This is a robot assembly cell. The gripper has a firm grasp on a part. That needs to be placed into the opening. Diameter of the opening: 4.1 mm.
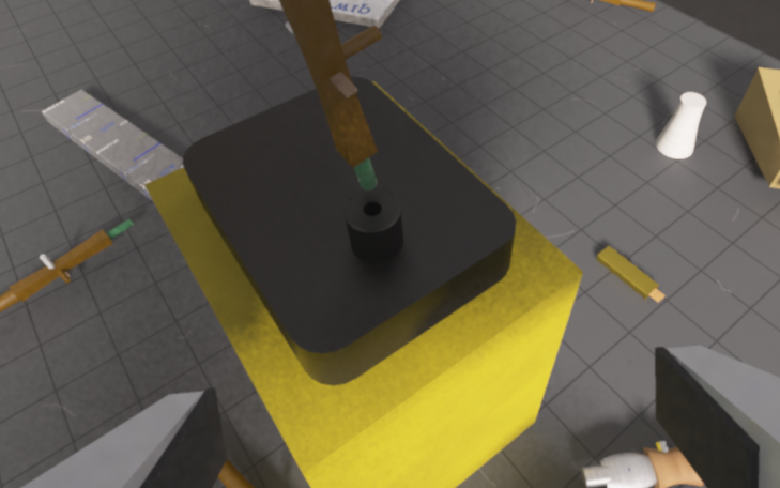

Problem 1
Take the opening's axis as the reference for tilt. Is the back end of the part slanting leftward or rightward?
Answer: It slants leftward.
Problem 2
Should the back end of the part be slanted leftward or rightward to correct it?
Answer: It should be slanted rightward.
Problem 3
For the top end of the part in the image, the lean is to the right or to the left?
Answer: left
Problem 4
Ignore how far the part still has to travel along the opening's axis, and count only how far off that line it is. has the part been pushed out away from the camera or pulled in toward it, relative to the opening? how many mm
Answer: pushed out away from the camera, 4.8 mm
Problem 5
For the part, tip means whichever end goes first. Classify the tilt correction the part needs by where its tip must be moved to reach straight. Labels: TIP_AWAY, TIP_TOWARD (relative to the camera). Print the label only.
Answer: TIP_TOWARD
